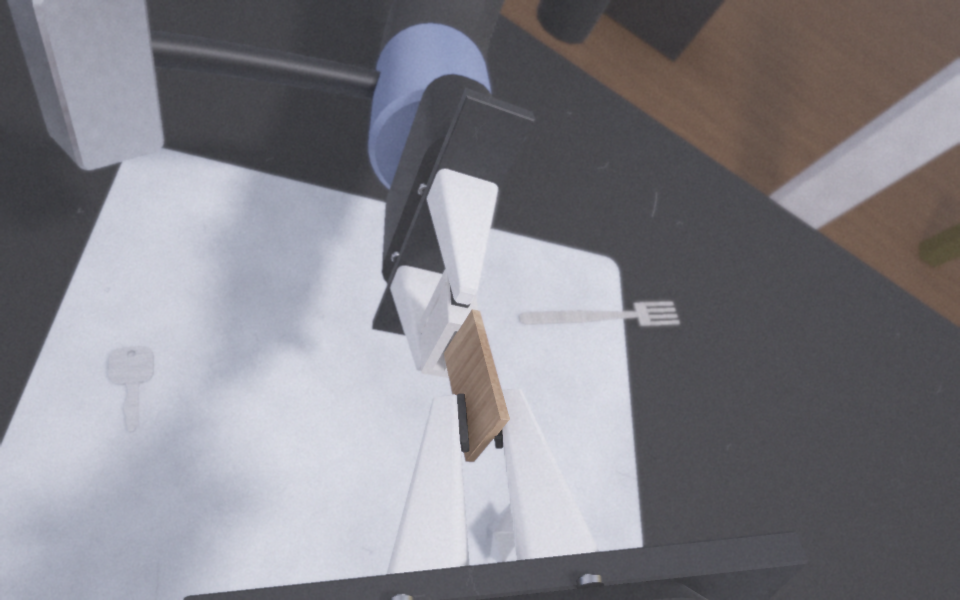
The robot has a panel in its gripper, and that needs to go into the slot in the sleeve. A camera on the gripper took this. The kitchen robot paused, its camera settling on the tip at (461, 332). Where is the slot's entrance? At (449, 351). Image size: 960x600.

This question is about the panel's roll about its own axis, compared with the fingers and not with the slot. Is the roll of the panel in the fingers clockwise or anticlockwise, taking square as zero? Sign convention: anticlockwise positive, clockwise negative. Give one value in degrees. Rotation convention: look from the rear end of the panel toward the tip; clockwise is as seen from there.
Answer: -30

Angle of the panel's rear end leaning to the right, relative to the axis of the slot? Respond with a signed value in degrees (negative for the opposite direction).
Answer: 7

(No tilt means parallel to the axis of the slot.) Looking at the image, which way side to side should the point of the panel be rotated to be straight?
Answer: Right

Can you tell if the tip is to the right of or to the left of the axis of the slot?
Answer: right

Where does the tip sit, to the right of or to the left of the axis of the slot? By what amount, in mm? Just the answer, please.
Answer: 4.0 mm right

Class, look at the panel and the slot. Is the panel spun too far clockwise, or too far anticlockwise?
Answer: clockwise

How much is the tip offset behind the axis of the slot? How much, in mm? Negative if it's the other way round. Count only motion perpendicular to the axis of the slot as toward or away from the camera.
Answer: -16.0

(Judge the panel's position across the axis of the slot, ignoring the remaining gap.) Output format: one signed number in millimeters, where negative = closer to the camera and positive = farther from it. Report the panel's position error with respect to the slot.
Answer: -16.0
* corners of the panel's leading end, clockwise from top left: (471, 308), (480, 310), (451, 354), (443, 352)
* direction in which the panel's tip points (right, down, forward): [-0.20, -0.70, 0.69]
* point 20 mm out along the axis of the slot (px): (452, 406)
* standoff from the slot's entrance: 5.6 mm
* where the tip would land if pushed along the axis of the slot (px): (460, 317)
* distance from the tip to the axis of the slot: 16.5 mm
